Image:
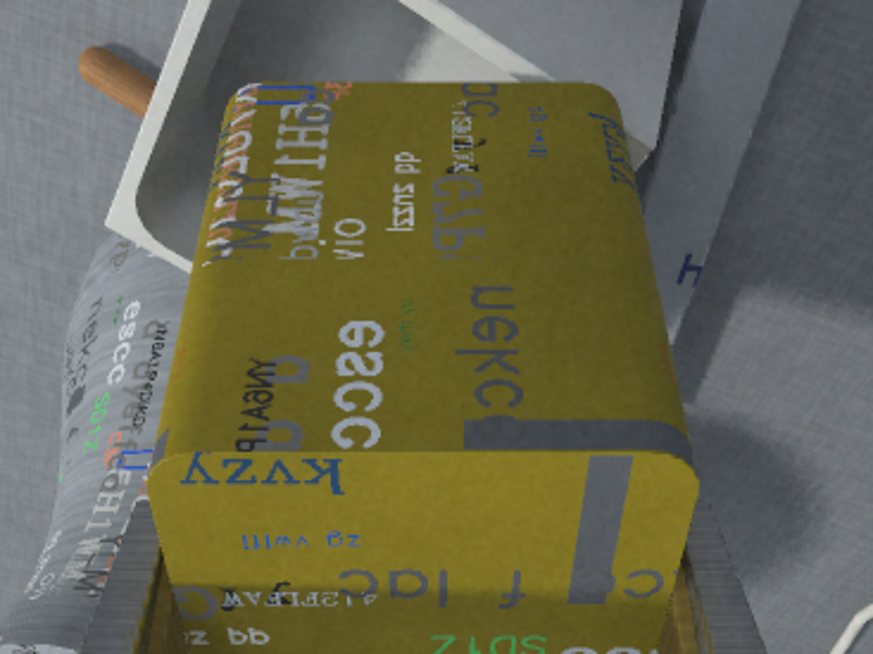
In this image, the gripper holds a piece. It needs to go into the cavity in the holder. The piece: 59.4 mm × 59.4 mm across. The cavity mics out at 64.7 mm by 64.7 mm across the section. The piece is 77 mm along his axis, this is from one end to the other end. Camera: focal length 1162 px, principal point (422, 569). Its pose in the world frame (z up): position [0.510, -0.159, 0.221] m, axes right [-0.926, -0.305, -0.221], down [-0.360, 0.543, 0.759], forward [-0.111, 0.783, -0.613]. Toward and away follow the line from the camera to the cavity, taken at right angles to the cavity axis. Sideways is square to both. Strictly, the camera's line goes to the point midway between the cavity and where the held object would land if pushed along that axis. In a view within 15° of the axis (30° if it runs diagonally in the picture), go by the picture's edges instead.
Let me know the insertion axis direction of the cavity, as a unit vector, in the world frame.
[0.00, 0.00, -1.00]
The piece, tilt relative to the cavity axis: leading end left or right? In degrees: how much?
11.6° left
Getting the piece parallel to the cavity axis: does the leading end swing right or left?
Right
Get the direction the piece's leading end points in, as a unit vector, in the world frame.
[0.20, 0.09, -0.98]
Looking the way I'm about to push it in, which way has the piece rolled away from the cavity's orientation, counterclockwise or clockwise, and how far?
Counterclockwise, 28.6°.
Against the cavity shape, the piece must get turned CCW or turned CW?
CW
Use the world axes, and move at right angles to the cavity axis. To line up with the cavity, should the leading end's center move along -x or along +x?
+x
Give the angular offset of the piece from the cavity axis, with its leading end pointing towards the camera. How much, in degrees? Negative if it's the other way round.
-5.4
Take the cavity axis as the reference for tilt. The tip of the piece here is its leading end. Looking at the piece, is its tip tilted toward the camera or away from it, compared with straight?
away
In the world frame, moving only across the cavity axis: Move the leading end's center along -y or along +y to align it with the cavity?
-y
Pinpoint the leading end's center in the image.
(422, 254)
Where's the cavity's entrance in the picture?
(354, 191)
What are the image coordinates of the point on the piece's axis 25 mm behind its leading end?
(422, 352)
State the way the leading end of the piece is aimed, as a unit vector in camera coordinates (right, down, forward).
[0.00, -0.77, 0.64]
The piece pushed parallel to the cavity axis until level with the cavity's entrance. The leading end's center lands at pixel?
(432, 229)
